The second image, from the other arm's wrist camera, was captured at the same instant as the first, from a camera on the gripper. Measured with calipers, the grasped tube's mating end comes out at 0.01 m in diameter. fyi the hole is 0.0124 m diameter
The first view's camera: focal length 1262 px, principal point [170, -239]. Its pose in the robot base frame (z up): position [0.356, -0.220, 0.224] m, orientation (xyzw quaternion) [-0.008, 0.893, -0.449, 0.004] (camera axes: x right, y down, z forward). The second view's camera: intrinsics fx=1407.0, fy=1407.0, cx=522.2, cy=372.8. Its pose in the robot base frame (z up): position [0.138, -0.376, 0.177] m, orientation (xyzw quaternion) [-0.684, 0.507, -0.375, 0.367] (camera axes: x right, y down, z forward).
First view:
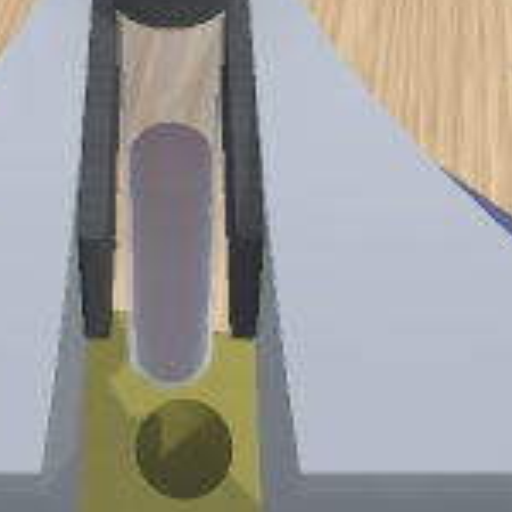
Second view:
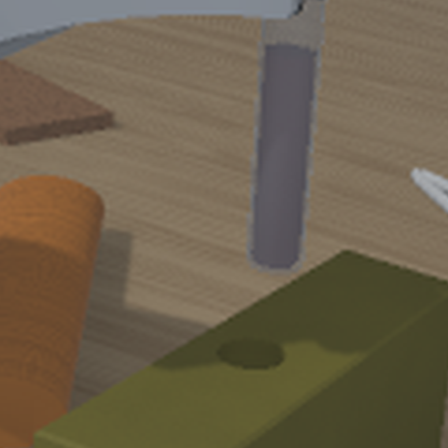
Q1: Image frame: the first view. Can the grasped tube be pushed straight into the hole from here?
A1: No. Move the grasped tube 1.7 mm right and 2.5 mm toward the camera. Then push it straight in.
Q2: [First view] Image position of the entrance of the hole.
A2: [184, 447]
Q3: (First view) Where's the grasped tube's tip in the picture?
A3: [170, 355]
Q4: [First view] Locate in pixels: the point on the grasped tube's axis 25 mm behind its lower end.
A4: [170, 232]
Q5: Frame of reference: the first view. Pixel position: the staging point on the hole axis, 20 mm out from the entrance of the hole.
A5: [185, 365]
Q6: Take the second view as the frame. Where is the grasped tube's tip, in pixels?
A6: [274, 264]
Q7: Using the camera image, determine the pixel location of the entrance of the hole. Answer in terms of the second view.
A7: [251, 353]
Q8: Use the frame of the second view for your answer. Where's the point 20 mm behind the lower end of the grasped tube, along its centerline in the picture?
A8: [282, 156]
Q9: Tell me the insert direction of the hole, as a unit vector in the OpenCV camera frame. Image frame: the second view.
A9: [-0.14, 0.88, 0.45]
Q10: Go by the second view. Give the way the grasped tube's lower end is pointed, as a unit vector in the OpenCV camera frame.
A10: [-0.15, 0.88, 0.45]
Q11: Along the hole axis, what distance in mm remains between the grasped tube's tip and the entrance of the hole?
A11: 17.7 mm
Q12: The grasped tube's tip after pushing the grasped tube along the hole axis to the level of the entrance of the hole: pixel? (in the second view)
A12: [268, 353]
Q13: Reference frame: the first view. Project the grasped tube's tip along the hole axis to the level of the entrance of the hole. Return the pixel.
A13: [170, 427]
